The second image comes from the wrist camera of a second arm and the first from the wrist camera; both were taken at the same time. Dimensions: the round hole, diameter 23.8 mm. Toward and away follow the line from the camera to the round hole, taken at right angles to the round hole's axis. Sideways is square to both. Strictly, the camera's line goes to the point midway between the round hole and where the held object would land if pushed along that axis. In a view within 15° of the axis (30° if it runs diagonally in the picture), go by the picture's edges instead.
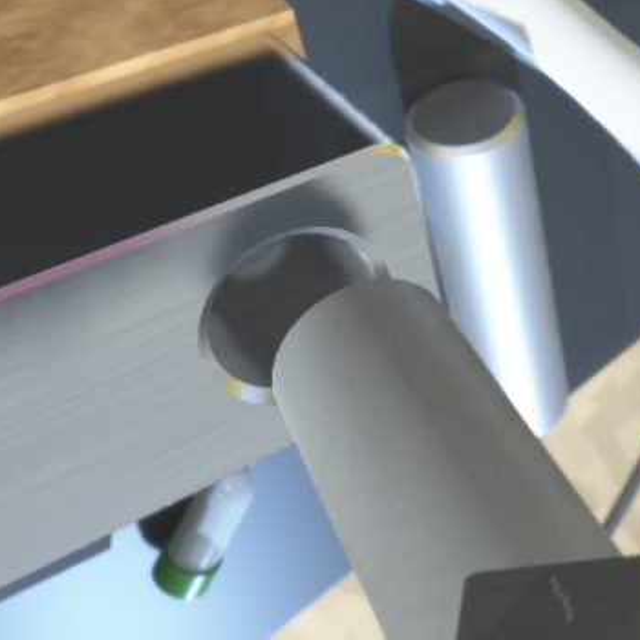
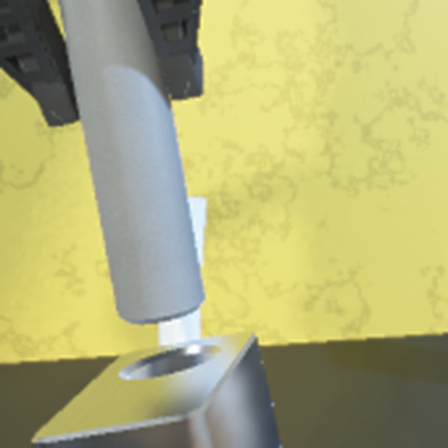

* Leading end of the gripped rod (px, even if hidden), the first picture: [359, 349]
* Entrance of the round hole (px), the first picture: [300, 317]
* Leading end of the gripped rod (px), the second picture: [163, 312]
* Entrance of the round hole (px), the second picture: [170, 361]
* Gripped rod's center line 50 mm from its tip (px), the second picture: [129, 127]
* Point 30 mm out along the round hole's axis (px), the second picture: [145, 251]
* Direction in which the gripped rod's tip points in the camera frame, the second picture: [0.15, 0.98, 0.16]
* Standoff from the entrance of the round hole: 12.4 mm
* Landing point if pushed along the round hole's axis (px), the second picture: [173, 357]
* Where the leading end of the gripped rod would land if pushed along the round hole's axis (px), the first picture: [325, 304]

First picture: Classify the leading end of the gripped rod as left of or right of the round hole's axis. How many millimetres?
Right, 3.8 mm

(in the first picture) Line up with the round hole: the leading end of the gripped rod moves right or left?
Left

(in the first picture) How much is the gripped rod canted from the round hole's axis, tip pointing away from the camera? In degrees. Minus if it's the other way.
-3

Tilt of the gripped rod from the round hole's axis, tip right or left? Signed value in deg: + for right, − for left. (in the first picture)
4

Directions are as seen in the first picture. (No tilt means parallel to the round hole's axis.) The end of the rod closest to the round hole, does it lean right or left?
It leans right.
